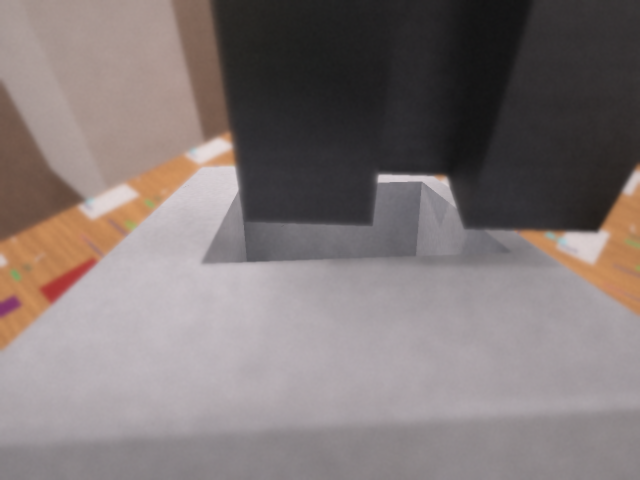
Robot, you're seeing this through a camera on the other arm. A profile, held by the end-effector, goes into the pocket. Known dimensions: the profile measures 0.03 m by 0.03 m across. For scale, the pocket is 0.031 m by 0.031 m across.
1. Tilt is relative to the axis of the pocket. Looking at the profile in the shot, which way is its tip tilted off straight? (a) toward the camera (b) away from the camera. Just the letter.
b
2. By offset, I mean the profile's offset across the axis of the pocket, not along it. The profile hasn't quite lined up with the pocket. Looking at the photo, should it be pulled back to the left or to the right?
It should be pulled back to the left.
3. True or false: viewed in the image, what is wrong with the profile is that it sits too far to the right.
True
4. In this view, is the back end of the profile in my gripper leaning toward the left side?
No
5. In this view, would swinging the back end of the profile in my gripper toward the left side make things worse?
No
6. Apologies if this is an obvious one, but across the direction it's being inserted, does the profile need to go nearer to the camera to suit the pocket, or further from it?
further
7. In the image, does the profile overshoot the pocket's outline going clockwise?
Yes.
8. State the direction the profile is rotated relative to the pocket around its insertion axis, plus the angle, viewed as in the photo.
clockwise, 6°
